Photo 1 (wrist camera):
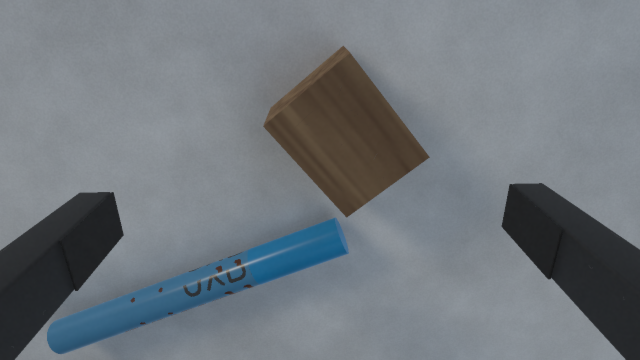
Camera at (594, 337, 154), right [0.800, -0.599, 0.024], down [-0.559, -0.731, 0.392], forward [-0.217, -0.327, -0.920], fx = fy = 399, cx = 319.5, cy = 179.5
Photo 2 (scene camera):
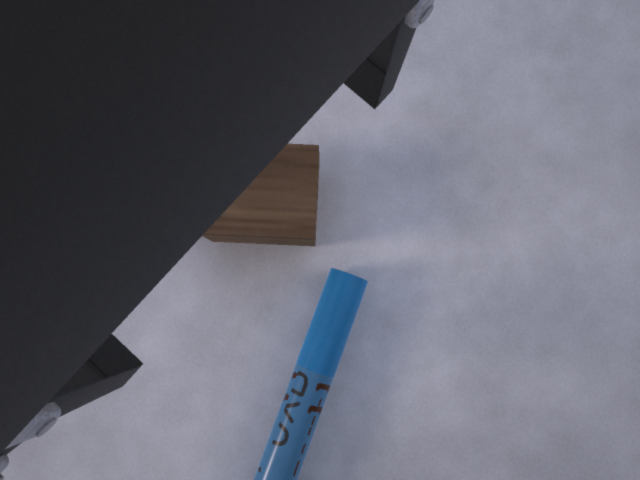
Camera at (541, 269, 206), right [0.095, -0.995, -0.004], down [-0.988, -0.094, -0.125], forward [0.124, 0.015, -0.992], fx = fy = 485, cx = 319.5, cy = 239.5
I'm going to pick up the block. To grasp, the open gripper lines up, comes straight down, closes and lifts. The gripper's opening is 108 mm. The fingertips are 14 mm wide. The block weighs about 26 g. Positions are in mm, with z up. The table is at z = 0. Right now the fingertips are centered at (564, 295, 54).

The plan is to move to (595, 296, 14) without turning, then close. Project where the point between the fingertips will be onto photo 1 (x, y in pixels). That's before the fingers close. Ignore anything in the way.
(380, 110)

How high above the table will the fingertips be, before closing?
14 mm

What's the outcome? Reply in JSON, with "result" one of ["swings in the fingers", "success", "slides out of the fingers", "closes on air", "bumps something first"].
{"result": "success"}
